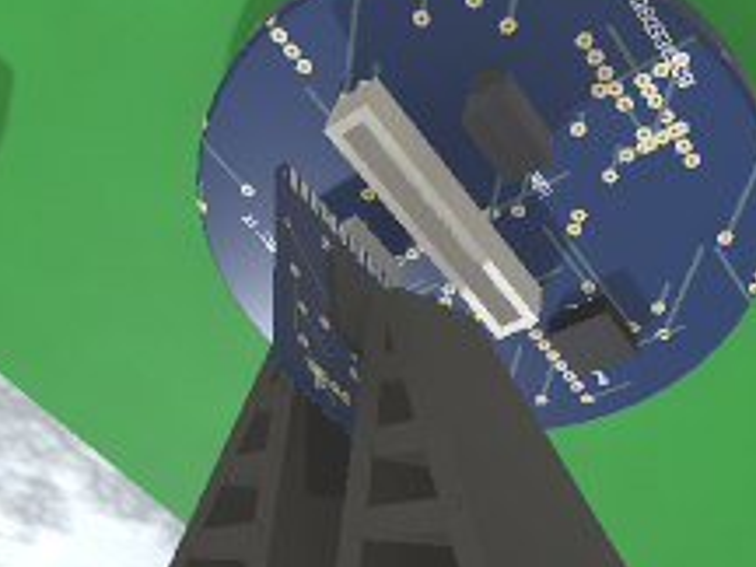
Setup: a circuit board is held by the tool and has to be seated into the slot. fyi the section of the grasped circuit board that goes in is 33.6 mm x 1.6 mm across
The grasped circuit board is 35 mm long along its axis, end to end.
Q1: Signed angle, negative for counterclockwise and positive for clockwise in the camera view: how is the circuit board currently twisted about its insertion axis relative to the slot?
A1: 3°
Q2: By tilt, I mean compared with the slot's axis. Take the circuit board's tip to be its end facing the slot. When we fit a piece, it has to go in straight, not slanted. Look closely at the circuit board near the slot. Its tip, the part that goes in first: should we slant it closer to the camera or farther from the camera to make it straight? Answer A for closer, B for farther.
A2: A
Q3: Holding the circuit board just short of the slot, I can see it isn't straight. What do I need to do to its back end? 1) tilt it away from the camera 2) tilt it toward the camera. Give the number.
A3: 1
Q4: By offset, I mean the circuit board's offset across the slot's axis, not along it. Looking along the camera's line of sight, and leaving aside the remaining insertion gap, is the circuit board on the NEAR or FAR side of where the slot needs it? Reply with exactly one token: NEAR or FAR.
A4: FAR
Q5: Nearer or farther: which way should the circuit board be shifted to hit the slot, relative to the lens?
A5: Nearer
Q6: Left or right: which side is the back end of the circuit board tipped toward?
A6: Right
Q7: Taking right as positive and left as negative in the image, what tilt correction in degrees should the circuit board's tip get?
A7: 14°
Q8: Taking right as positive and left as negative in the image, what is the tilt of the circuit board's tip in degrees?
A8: -14°
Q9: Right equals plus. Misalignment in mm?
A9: -8.9 mm
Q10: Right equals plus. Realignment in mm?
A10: 8.9 mm
